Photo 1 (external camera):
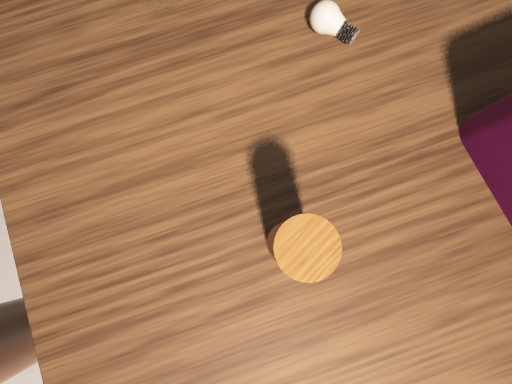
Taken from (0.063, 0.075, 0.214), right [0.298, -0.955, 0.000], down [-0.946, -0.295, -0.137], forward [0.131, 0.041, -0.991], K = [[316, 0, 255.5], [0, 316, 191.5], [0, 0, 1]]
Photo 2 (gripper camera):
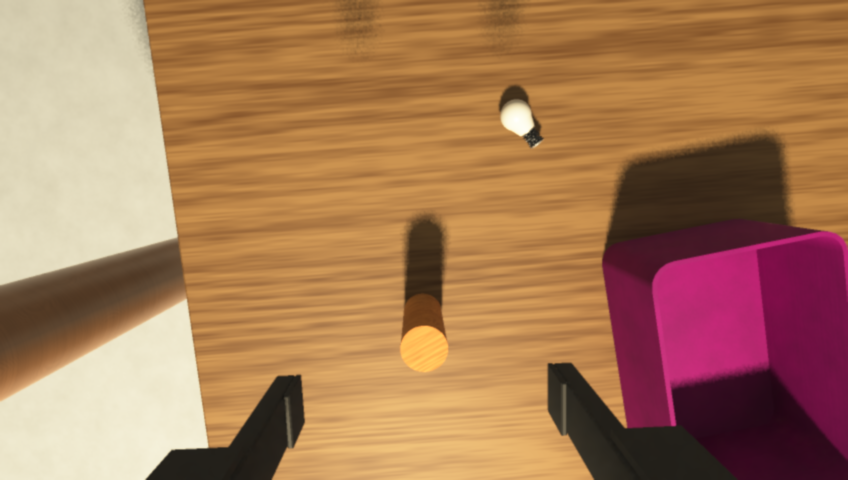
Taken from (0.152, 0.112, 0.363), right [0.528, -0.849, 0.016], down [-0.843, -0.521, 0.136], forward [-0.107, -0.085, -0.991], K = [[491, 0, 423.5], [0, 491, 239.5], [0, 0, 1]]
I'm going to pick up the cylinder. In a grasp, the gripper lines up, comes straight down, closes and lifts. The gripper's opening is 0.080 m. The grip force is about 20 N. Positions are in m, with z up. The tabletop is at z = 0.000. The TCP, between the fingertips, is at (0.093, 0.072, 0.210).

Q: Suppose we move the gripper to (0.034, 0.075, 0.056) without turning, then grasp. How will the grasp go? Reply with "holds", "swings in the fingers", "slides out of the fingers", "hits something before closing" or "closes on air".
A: hits something before closing

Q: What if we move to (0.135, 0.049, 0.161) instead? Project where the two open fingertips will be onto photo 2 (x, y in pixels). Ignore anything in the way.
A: (428, 292) and (617, 283)

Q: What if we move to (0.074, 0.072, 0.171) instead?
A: (302, 391) and (496, 382)

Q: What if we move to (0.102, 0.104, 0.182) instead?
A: (258, 303) and (470, 293)

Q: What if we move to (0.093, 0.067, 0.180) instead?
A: (332, 369) and (537, 360)

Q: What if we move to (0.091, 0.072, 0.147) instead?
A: (332, 339) and (507, 331)

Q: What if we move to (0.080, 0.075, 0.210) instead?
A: (276, 424) and (518, 413)

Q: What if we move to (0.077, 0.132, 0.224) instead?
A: (87, 362) and (359, 350)

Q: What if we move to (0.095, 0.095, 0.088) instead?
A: (319, 278) and (459, 272)
